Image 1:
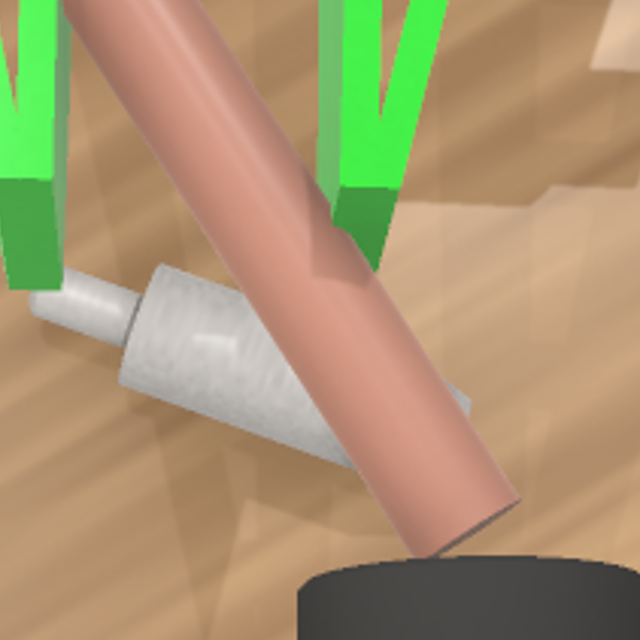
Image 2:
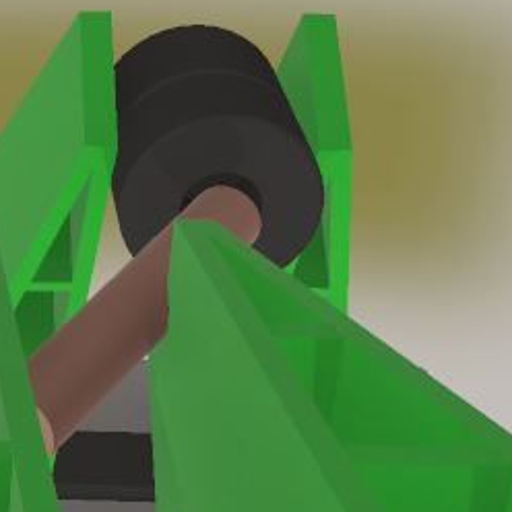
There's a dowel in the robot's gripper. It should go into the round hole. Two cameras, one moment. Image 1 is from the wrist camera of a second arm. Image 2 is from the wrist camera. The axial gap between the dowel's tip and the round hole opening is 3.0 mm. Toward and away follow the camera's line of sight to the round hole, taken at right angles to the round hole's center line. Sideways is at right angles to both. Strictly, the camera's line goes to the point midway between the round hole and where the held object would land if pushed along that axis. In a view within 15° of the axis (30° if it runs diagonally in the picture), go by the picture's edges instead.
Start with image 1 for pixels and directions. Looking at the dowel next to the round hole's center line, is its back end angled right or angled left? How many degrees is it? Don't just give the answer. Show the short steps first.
Leading end at (469, 533)
30 mm back along its center line: (182, 87)
If it were straight, that would be at (466, 9)
The difference has a component of 281.2 px left
At about 17.76 px/mm, that's 281.2 / 17.76 = 15.8 mm
Its back end leans asin(15.8 / 30) = 32° that way, so its leading end points right
Answer: 32° left
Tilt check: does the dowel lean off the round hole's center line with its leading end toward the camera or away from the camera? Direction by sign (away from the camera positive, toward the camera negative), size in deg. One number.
6
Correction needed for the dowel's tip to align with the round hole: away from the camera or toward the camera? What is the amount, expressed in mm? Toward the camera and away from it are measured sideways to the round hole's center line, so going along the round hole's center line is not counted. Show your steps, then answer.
Image 1: leading end at (469, 533), round hole at (471, 584)
Image 2: leading end at (226, 218), round hole at (221, 208)
Let g be the gap along the axis, d the offset away from image 1's camera, and s the offset to the right in image 1
s ≈ -0.1 mm
In image 1 it looks 2.8 mm out along the axis: 0.99 g - 0.16 d = 2.8
In image 2 it looks 1.1 mm out along the axis: 0.5 g - 0.74 d + 0.44 s = 1.1
Solving: g = 2.9 mm, d = 0.4 mm
Answer: 0.4 mm toward
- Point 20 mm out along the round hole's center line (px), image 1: (469, 231)
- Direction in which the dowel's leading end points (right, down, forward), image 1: [0.54, 0.84, -0.02]
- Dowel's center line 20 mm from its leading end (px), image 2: (131, 313)
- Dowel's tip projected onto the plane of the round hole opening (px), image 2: (221, 204)
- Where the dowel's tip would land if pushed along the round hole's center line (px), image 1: (469, 585)
